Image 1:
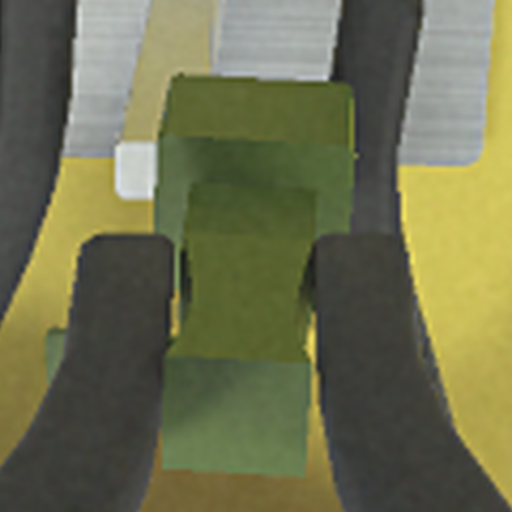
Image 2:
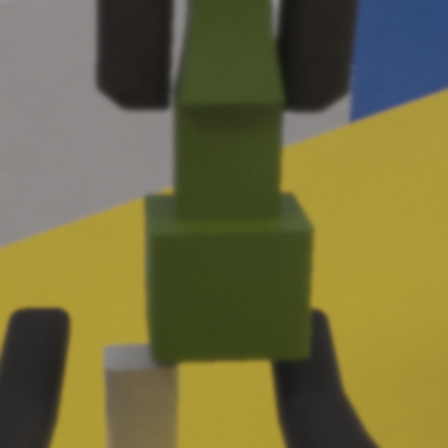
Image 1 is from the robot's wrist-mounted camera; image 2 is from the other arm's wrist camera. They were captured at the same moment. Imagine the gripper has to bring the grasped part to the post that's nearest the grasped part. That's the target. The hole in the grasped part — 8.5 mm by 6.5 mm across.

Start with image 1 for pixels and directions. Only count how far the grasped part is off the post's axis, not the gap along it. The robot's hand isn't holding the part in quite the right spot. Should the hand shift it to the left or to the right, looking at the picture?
It should shift it to the left.

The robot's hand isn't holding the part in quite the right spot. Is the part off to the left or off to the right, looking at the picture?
It's off to the right.

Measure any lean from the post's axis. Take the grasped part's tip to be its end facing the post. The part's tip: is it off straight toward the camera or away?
Away, by 3°.

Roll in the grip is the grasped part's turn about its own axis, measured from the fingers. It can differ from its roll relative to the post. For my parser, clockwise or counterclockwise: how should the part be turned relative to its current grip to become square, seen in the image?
counterclockwise

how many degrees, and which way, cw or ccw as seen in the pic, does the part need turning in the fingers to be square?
3° ccw

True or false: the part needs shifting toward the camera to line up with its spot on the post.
False
